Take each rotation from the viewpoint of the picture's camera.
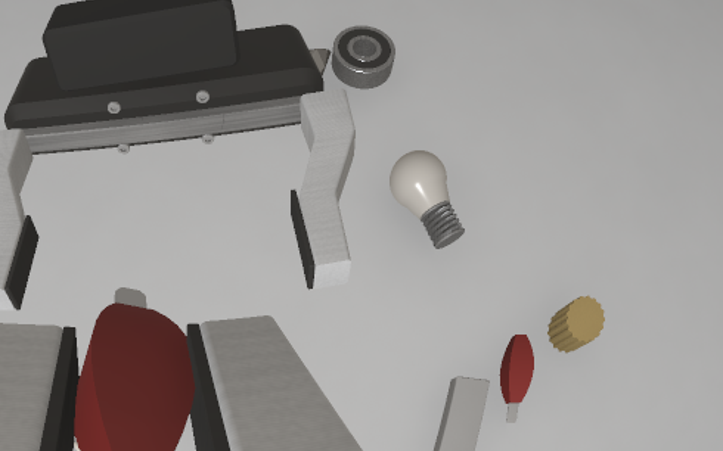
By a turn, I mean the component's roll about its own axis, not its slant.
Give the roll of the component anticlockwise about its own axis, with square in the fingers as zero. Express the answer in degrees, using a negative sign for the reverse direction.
-15
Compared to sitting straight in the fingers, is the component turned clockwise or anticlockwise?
Clockwise
